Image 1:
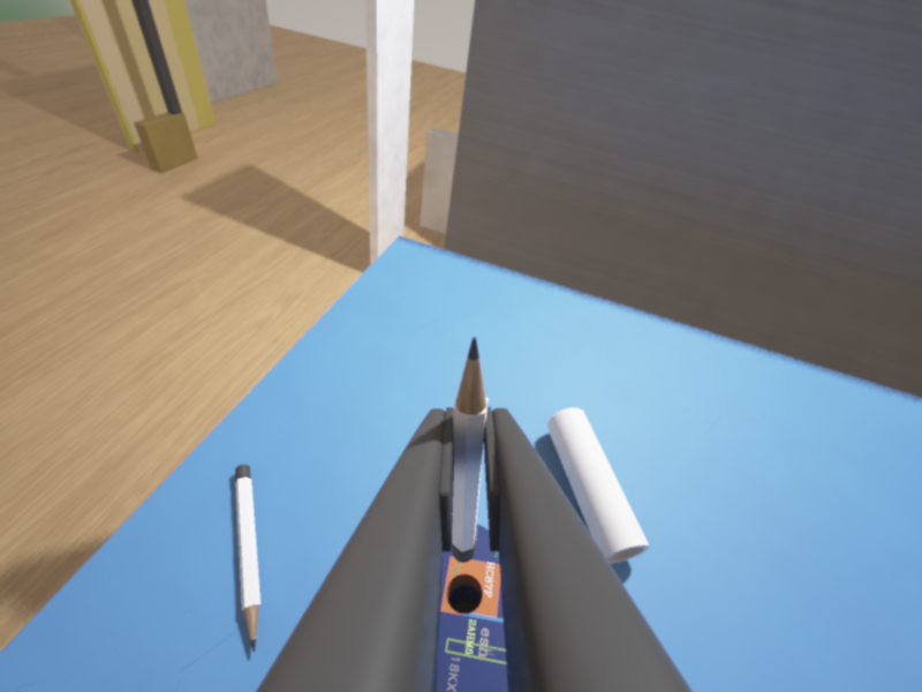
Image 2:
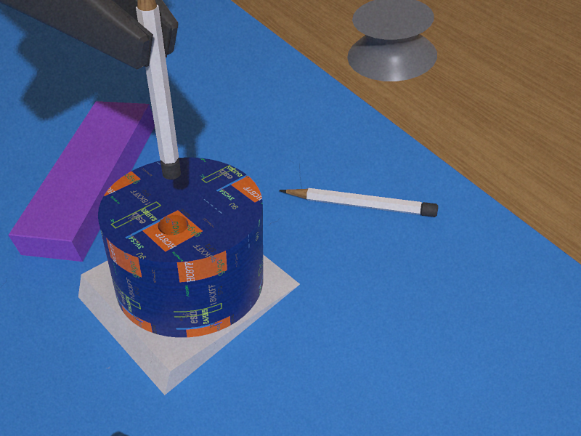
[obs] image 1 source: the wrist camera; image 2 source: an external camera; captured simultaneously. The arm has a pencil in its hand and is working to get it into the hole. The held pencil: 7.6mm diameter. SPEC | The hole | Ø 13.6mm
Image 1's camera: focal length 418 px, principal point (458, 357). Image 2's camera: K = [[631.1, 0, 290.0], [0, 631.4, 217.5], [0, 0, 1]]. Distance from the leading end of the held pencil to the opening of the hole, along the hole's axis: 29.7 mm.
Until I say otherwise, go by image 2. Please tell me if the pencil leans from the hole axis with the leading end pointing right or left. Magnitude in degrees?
1 degree right
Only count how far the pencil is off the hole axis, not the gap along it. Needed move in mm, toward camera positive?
-3 mm
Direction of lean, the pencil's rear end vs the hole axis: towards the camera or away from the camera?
Towards
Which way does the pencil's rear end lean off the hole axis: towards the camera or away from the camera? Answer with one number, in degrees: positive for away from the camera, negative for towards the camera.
-2
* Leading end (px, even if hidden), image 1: (463, 552)
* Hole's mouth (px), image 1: (464, 593)
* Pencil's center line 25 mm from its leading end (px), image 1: (465, 515)
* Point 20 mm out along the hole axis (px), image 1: (463, 574)
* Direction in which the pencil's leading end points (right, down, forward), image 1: [-0.01, 0.73, 0.68]
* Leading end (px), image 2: (172, 175)
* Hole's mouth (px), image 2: (173, 224)
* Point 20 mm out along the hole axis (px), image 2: (168, 190)
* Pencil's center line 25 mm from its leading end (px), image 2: (164, 126)
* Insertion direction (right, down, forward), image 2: [-0.02, 0.75, 0.66]
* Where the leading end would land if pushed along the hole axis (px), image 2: (178, 228)
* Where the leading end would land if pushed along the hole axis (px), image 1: (464, 582)
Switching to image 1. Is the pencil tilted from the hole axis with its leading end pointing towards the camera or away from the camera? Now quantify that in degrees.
1 degree towards
